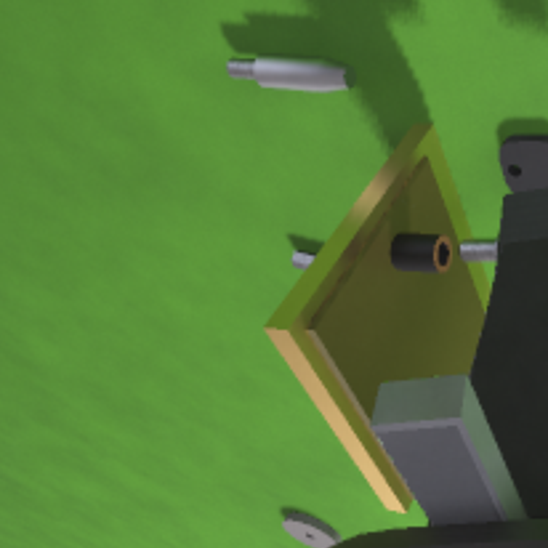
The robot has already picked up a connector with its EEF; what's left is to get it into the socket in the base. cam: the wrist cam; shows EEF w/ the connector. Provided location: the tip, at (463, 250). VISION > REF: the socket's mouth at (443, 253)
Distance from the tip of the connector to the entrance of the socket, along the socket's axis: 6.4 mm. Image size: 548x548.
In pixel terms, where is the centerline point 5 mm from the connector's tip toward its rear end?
(481, 250)
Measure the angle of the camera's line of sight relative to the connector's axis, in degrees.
60°
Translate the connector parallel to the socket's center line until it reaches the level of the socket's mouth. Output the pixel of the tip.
(439, 249)
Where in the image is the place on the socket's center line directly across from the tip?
(466, 255)
